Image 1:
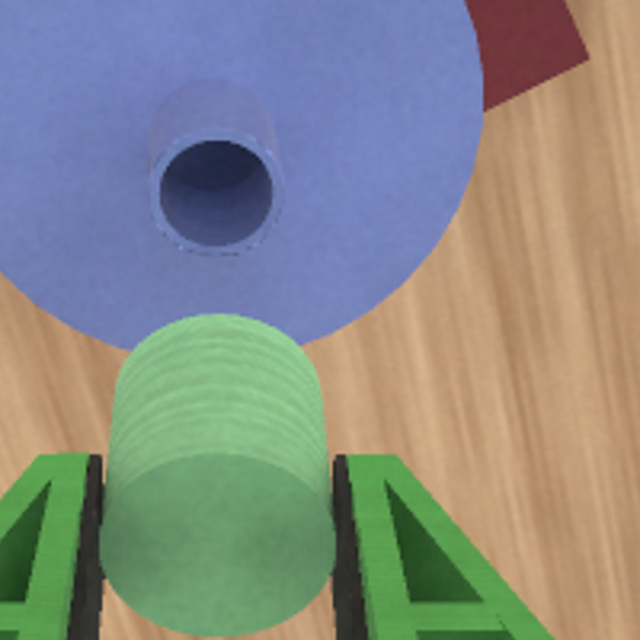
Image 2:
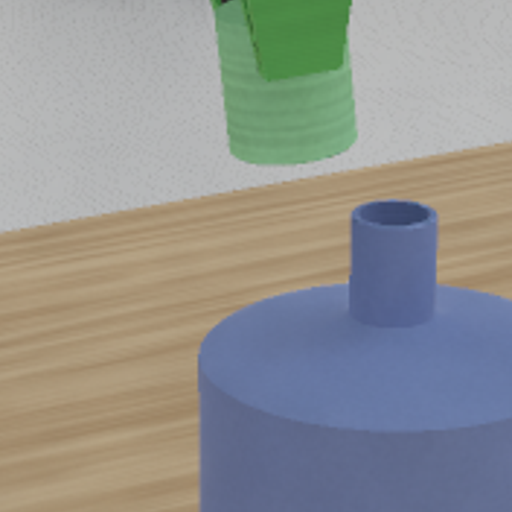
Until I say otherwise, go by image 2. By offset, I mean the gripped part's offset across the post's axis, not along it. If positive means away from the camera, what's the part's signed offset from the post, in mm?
-3.2 mm
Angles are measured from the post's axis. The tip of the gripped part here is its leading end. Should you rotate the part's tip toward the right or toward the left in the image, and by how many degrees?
Toward the left, 6°
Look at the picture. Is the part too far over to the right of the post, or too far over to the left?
left
